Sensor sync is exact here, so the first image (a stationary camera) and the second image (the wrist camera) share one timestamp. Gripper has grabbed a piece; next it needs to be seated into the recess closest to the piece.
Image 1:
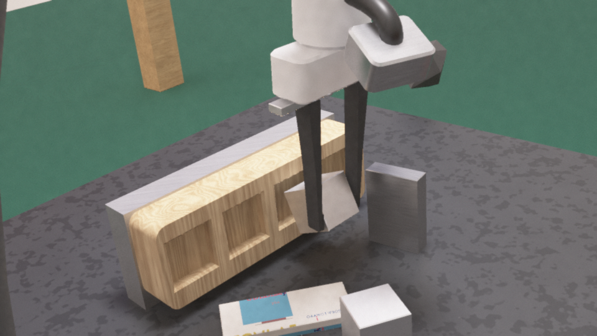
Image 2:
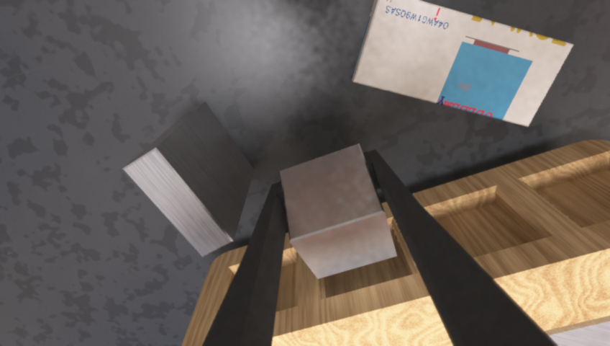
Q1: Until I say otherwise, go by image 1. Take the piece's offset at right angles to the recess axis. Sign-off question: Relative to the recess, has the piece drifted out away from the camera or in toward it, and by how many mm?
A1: Out away from the camera, 4 mm
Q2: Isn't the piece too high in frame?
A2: No
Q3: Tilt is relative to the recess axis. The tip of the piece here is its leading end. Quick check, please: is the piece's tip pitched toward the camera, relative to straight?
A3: No
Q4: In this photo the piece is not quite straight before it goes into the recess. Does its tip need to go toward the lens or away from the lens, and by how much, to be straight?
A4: Toward the lens, 15°
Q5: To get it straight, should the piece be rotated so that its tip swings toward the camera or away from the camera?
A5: Toward the camera
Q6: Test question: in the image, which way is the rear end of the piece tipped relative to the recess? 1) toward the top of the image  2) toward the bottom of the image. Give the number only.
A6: 1
